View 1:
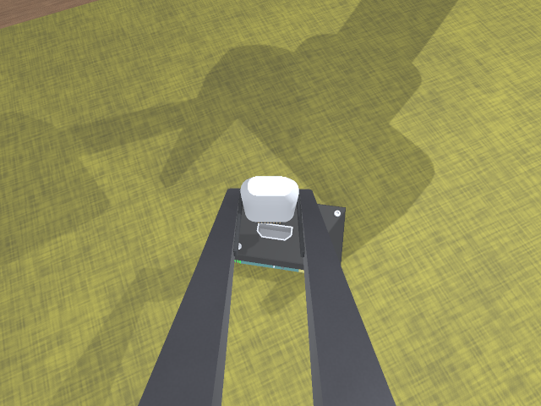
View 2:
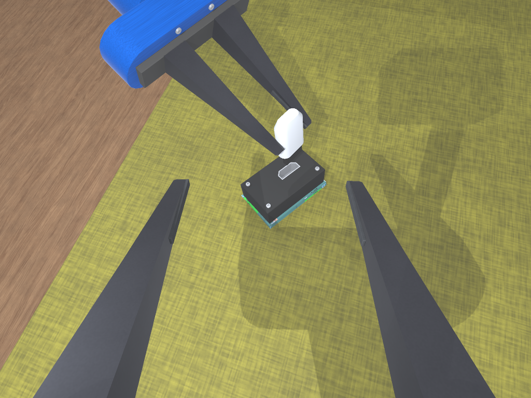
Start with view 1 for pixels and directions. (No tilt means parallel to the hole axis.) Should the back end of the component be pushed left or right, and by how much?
Left, 2°
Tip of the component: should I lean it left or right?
Right.
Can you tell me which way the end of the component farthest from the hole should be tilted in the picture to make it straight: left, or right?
Left
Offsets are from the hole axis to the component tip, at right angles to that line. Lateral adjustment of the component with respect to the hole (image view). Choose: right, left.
Right
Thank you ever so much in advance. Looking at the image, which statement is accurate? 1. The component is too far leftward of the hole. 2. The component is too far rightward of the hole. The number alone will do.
1
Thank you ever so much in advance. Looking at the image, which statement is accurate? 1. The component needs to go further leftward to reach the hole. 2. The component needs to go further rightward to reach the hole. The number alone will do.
2
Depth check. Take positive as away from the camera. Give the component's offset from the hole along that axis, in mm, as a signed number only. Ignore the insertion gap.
+3.0
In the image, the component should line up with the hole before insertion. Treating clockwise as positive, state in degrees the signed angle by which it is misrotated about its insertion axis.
-8°
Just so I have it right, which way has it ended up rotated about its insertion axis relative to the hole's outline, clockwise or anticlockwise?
Anticlockwise
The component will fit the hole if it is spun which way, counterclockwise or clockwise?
clockwise
